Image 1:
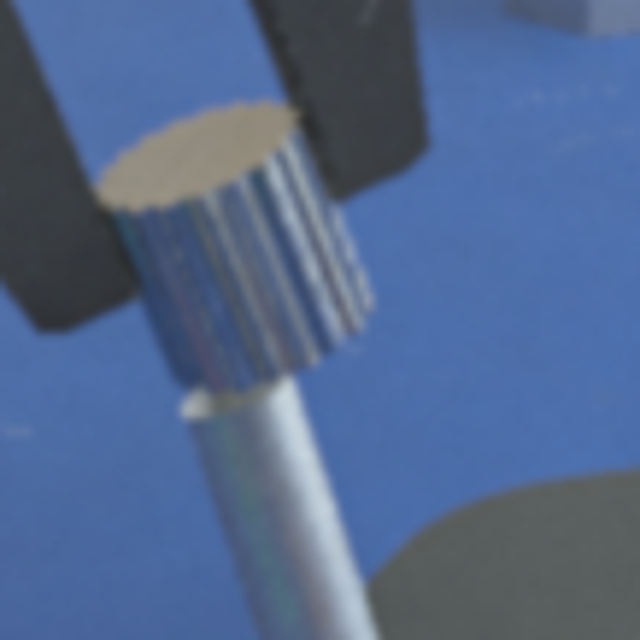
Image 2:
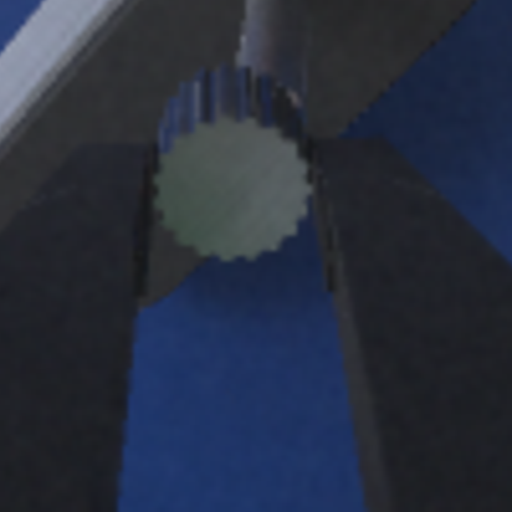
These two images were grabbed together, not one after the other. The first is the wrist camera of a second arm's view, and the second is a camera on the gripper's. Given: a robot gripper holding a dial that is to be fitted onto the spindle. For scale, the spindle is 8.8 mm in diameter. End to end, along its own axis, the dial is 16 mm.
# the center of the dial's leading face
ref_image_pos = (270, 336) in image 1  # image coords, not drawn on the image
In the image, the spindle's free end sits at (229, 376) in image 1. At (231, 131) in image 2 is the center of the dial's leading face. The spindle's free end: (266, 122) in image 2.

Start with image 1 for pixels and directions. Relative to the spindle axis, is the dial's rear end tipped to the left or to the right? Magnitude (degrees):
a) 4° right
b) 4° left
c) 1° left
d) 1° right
b
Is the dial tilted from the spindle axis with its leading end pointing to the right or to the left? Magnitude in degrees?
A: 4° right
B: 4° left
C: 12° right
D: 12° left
A
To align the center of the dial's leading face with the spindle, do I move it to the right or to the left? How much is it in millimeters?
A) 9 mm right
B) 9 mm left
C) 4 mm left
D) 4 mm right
C
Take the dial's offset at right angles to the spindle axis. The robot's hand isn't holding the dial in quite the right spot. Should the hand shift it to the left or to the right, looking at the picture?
It should shift it to the left.
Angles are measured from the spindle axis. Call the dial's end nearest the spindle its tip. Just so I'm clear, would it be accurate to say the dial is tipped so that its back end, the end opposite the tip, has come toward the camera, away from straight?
Yes
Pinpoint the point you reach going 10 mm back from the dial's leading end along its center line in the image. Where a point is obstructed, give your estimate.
(224, 224)
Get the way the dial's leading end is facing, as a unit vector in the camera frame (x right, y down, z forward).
[0.34, 0.84, 0.42]
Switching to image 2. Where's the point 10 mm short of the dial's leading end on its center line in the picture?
(231, 166)
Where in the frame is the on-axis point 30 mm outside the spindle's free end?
(249, 284)
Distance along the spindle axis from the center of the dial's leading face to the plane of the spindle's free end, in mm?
2 mm
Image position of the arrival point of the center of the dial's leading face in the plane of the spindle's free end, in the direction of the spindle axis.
(232, 124)
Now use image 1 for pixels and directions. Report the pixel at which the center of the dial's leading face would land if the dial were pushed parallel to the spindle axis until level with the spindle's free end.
(277, 356)
